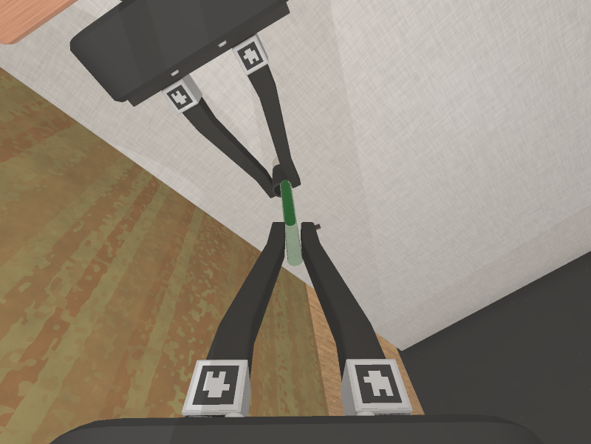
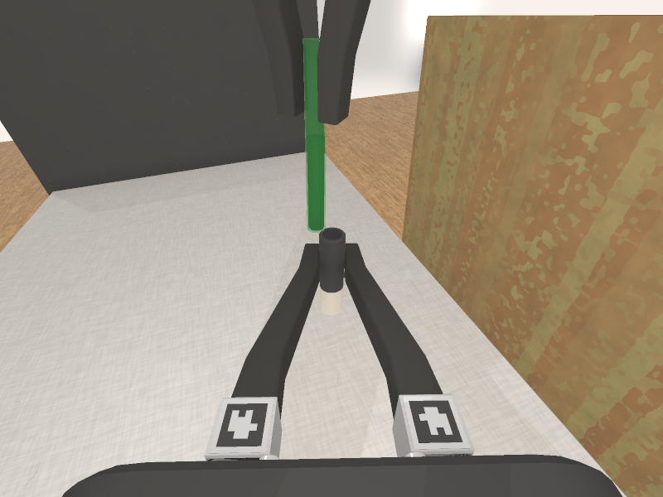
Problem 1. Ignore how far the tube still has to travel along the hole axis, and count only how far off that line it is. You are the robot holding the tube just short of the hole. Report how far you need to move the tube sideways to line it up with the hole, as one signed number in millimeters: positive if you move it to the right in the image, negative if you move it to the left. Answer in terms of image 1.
-4 mm
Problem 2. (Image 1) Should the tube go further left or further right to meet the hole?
left
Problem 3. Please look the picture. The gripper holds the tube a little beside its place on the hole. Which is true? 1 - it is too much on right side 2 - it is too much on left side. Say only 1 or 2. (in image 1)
1
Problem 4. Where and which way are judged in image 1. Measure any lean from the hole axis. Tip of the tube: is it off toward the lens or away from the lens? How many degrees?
Toward the lens, 7°
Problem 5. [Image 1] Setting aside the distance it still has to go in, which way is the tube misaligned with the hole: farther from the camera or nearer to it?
Nearer
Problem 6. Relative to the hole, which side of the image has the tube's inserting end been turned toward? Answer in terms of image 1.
Left
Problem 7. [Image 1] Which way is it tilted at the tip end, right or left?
left
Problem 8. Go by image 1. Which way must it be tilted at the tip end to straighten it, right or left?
right
